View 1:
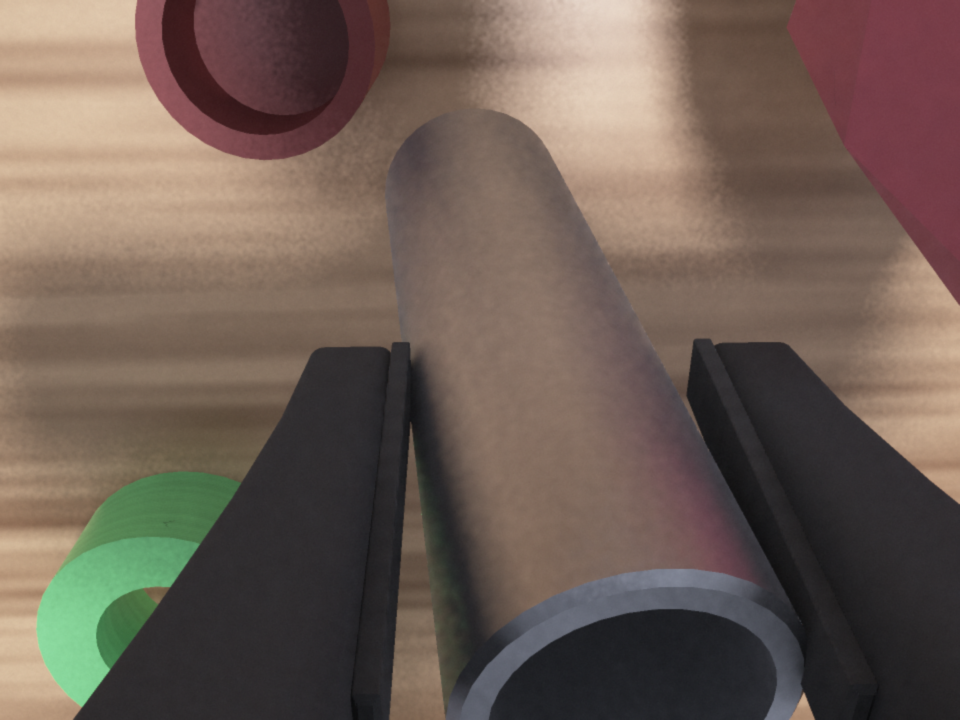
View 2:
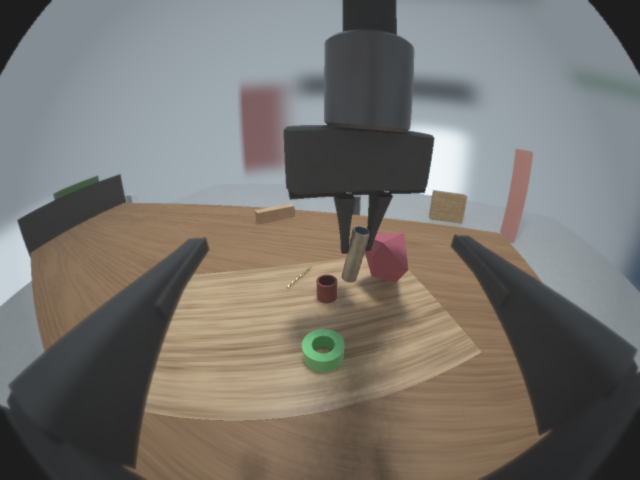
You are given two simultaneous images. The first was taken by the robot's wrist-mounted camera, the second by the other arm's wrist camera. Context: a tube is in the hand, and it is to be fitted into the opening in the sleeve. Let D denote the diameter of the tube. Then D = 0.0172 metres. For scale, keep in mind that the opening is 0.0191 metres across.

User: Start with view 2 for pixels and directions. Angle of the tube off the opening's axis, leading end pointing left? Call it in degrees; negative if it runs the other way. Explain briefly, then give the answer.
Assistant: Leading end at [349, 277]
50 mm back along its center line: [359, 239]
If it were straight, that would be at [351, 236]
The difference has a component of 7.5 px right
At about 1.01 px/mm, that's 7.5 / 1.01 = 7.4 mm
Its rear end leans asin(7.4 / 50) = 9° that way, so its leading end points left
Final answer: 9

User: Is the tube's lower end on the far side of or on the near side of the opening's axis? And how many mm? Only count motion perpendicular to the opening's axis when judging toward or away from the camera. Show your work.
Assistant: View 2: leading end at [349, 277], opening at [326, 280]
View 1: leading end at [471, 193], opening at [255, 41]
Let g be the gap along the axis, d the offset away from view 2's camera, and s the offset to the right in view 2
s ≈ 25.0 mm
In view 2 it looks 3.4 mm out along the axis: 0.81 g + 0.59 d - 0.04 s = 3.4
In view 1 it looks -12.1 mm out along the axis: 0.22 g - 0.63 d - 0.75 s = -12.1
Solving: g = 10.5 mm, d = -6.9 mm
Final answer: Near side, 6.9 mm

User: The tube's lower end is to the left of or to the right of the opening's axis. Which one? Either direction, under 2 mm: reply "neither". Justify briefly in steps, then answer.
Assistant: Leading end at [349, 277], opening at [326, 280]
Gap along the axis ≈ 10.3 mm
Pushed straight in, it lands at [348, 284]
Its miss has a component of 21.9 px right
Scale that way ≈ 0.88 px/mm
Offset = 21.9 / 0.88 = 24.9 mm
Final answer: Right

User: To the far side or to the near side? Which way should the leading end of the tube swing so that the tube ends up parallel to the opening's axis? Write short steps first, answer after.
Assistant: If it were straight, the tube would be seen about 55° from end-on
It's seen about 49° from end-on
Its rear end leans 55 - 49 = 6° to the near side, so its leading end points to the far side
Final answer: Near side
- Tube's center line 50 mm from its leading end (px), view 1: [582, 549]
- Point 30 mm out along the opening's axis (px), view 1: [176, 79]
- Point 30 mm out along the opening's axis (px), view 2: [326, 258]
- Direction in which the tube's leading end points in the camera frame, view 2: [-0.12, 0.83, 0.55]
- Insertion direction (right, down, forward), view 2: [0.02, 0.90, 0.44]
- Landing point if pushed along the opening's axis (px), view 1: [470, 170]

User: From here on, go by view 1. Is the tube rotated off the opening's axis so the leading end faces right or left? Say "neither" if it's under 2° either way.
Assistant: Left

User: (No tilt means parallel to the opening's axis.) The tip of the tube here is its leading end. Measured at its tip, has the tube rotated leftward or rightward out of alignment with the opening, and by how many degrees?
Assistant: Leftward, 6°
